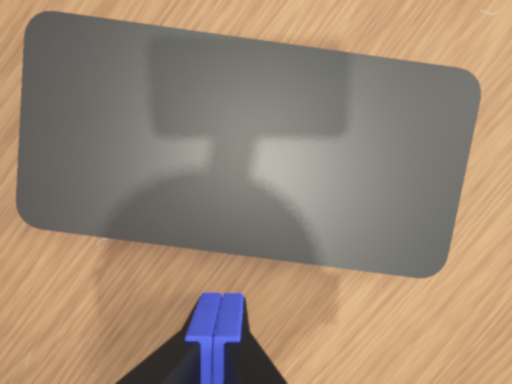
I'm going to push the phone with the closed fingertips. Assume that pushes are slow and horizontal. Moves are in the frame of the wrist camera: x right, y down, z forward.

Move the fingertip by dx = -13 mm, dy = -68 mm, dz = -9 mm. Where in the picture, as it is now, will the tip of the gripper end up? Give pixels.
(180, 133)

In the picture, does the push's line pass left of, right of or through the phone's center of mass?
Left of it

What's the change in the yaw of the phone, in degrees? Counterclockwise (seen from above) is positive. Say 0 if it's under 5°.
-29
